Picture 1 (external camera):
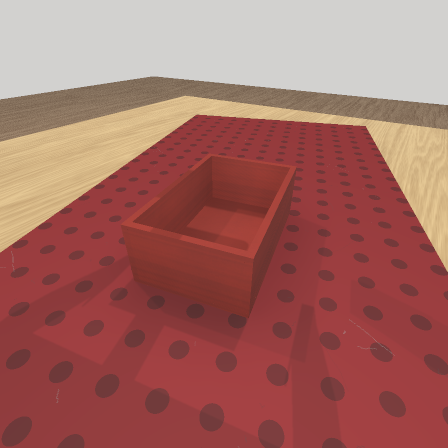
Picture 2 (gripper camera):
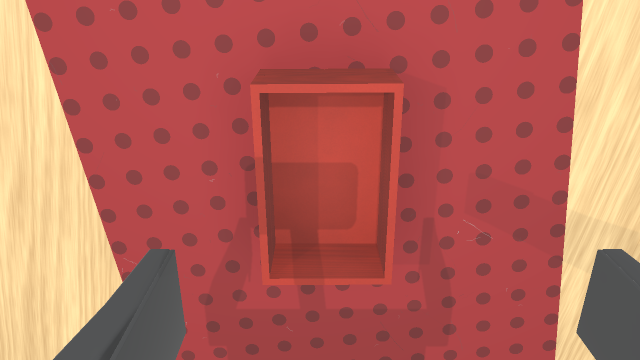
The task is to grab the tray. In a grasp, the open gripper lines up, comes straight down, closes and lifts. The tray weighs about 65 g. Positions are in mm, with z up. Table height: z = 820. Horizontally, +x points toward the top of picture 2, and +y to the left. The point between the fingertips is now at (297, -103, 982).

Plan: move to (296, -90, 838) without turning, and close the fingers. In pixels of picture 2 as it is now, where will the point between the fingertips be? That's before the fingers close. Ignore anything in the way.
(324, 124)

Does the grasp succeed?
Yes

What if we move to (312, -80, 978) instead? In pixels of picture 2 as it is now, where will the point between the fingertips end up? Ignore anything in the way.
(284, 225)

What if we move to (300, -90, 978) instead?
(326, 272)

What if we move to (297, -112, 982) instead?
(419, 292)

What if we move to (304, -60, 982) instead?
(194, 266)

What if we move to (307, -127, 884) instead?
(412, 129)

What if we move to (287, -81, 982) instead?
(290, 326)

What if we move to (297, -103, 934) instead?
(365, 203)
